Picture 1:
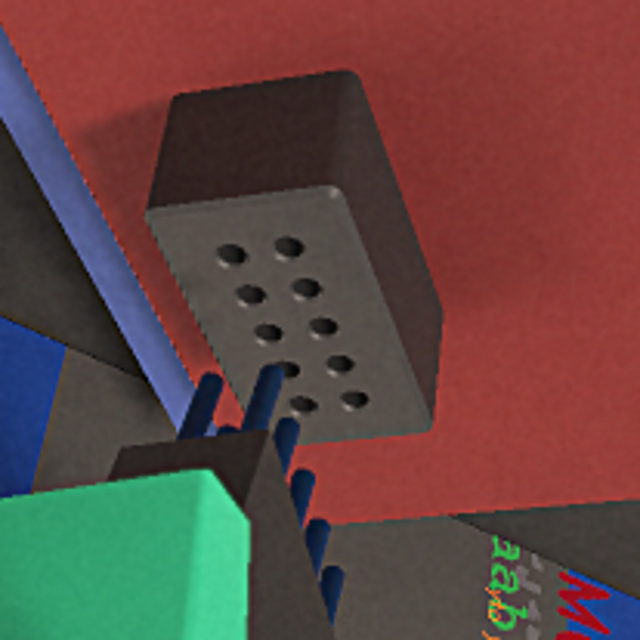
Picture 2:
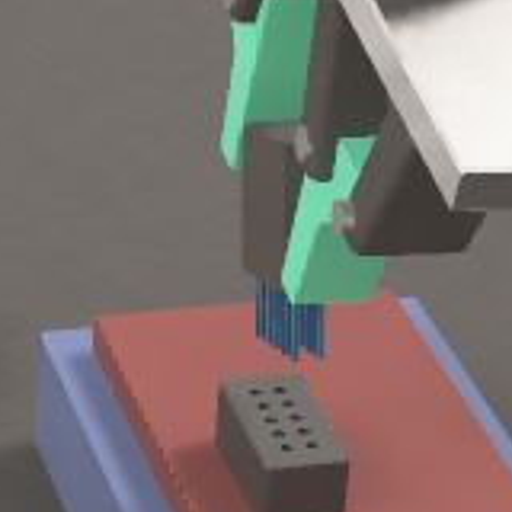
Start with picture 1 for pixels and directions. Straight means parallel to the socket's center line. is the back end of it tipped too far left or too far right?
left

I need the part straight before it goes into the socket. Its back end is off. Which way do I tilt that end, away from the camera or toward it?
Away from the camera.
